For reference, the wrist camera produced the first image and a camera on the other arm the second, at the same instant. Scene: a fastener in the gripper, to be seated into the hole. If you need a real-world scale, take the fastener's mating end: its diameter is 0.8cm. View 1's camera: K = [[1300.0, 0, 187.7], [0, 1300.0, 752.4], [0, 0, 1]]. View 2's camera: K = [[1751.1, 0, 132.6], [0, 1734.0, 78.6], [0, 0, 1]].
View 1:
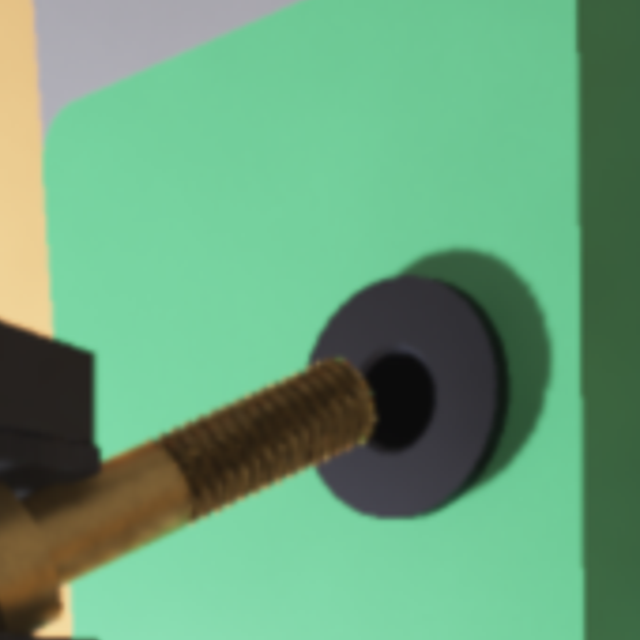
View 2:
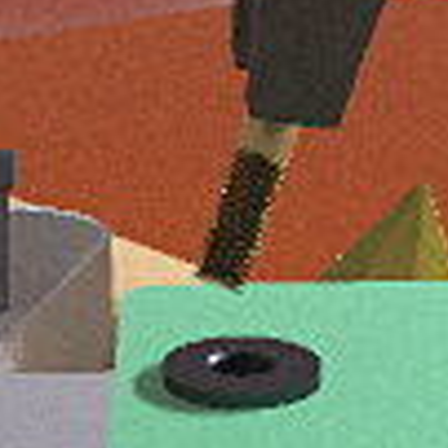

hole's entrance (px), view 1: [391, 399]
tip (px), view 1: [347, 399]
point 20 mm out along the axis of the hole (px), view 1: [253, 387]
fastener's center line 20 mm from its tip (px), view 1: [156, 489]
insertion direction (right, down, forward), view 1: [0.70, -0.14, 0.70]
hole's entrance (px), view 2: [241, 363]
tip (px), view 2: [217, 285]
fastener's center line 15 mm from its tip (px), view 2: [251, 185]
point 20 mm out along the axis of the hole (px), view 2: [240, 228]
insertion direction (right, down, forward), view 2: [0.02, 0.98, 0.21]
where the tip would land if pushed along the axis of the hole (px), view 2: [218, 361]
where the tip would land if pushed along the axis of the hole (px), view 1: [421, 405]
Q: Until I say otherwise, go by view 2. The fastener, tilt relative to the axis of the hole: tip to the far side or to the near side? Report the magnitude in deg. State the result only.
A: 23 deg to the near side
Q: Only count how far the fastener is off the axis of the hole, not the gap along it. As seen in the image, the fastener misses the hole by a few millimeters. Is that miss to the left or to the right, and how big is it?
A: To the left, 3.4 mm
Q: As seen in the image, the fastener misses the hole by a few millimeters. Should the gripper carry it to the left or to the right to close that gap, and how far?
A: To the right, 3.4 mm
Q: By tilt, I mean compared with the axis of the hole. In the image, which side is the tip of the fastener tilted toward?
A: Left
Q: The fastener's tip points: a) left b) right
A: a
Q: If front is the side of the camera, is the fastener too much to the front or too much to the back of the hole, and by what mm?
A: Too much to the back, 0.9 mm.
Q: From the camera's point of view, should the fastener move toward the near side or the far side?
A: Toward the near side.
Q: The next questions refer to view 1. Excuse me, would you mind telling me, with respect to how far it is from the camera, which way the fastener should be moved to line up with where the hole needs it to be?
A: Farther from the camera
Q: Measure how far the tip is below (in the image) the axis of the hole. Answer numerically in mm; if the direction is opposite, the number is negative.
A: 0.3
